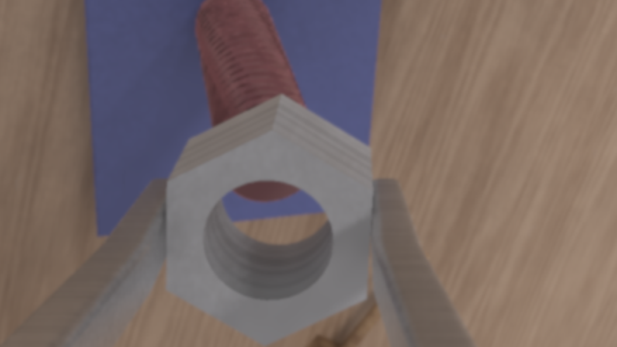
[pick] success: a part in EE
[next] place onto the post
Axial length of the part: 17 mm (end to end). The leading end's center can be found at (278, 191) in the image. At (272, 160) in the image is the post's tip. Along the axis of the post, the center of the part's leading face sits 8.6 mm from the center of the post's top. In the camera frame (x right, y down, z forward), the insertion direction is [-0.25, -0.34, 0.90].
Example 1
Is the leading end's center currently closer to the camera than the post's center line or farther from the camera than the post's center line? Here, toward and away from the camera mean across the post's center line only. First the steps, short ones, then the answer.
Leading end at (278, 191), post at (272, 160)
Gap along the axis ≈ 8.6 mm
Pushed straight on, it lands at (270, 164)
Its miss has a component of 3.3 px farther from the camera
Scale that way ≈ 4.43 px/mm
Offset = 3.3 / 4.43 = 0.7 mm
Final answer: Farther
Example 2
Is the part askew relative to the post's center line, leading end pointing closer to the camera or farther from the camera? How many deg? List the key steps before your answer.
Leading end at (278, 191)
10 mm back along its center line: (272, 219)
If it were straight, that would be at (288, 227)
The difference has a component of 10.7 px closer to the camera
At about 4.83 px/mm, that's 10.7 / 4.83 = 2.2 mm
Its rear end leans asin(2.2 / 10) = 13° that way, so its leading end points farther from the camera
Final answer: 13° farther
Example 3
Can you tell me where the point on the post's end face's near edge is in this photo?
(260, 121)
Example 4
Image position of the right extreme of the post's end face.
(317, 146)
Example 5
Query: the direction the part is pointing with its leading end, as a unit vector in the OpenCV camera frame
[0.00, -0.18, 0.98]
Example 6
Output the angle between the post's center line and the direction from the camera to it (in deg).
35
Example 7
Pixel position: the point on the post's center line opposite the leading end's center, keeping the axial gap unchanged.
(279, 187)
